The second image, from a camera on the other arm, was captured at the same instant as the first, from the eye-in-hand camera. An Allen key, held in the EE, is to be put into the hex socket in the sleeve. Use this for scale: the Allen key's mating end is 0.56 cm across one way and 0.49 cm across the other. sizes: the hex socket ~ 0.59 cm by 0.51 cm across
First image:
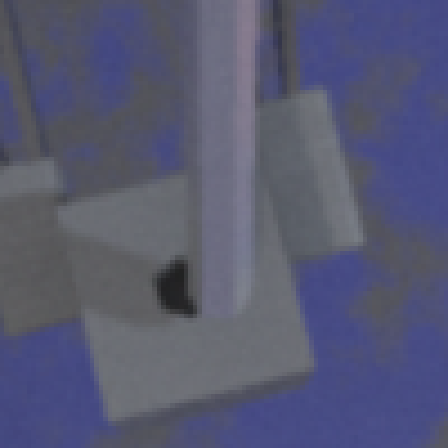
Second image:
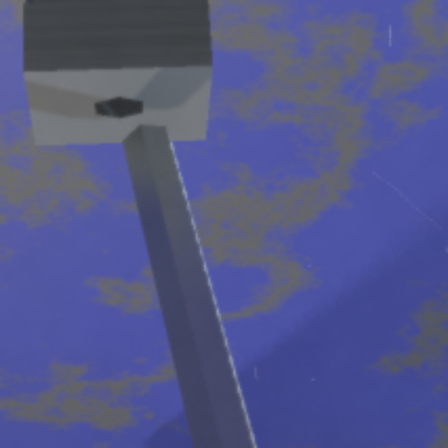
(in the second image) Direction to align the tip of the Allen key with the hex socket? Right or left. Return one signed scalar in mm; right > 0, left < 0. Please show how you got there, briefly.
Leading end at [146, 141], hex socket at [119, 107]
Gap along the axis ≈ 3.1 mm
Pushed straight in, it lands at [145, 114]
Its miss has a component of 26.2 px right
Scale that way ≈ 9.36 px/mm
Offset = 26.2 / 9.36 = 2.8 mm
Final answer: -2.8

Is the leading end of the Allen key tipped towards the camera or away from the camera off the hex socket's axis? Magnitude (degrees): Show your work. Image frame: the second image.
If it were straight, the Allen key would be seen about 68° from end-on
It's seen about 41° from end-on
Its rear end leans 68 - 41 = 27° towards the camera, so its leading end points away from the camera
Final answer: 27 degrees away

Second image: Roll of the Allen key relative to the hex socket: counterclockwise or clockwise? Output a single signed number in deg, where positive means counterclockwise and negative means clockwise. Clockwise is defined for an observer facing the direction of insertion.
13

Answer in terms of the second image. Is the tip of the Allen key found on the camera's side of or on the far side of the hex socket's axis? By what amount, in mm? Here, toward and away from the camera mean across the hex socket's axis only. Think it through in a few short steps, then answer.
Leading end at [146, 141], hex socket at [119, 107]
Gap along the axis ≈ 3.1 mm
Pushed straight in, it lands at [145, 114]
Its miss has a component of 7.2 px away from the camera
Scale that way ≈ 3.66 px/mm
Offset = 7.2 / 3.66 = 2.0 mm
Final answer: 2.0 mm to the far side
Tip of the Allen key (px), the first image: [219, 296]
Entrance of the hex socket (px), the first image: [184, 286]
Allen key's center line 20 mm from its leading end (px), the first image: [219, 155]
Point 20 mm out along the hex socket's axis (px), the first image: [177, 261]
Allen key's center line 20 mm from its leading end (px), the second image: [181, 277]
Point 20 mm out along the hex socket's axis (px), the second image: [125, 295]
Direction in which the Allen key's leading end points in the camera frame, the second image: [-0.15, -0.50, 0.85]
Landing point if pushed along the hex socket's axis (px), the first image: [220, 299]

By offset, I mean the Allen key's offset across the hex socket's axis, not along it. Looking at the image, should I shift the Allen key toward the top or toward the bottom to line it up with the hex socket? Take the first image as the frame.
Shift it toward the top of the image.

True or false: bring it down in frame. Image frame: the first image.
False

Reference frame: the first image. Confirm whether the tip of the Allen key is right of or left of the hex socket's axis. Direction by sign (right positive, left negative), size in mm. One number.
3.2

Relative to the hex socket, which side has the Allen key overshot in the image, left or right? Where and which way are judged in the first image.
Right

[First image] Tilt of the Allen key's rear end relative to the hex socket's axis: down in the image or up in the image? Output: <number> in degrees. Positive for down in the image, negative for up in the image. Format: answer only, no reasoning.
-29

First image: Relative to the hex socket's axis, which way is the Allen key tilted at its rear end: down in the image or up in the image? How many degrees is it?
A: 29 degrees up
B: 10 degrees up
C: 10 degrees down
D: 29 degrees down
A
